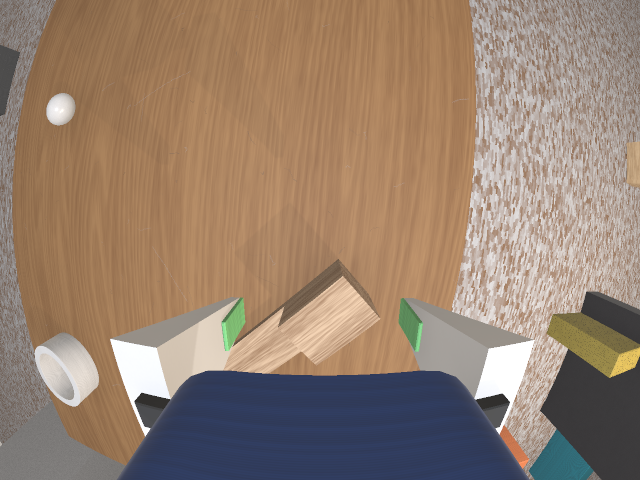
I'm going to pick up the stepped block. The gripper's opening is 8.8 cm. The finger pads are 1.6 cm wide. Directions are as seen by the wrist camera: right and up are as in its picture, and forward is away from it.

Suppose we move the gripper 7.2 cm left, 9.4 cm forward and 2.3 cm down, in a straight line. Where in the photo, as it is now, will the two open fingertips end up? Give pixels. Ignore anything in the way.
[198, 306] and [289, 310]

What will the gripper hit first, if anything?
The stepped block

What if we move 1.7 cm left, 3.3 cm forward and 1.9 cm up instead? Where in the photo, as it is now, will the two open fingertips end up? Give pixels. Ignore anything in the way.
[232, 270] and [362, 271]

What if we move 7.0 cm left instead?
[142, 302] and [274, 311]
